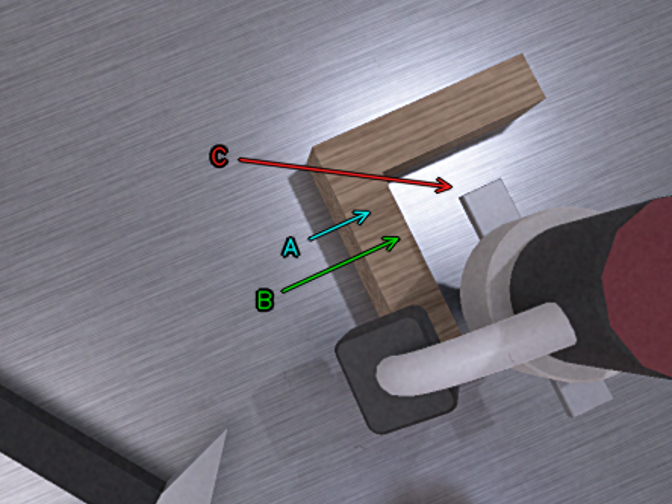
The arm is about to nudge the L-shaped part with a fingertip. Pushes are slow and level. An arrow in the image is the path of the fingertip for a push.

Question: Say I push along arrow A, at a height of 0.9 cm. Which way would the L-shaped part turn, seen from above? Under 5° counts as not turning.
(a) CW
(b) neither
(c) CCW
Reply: b
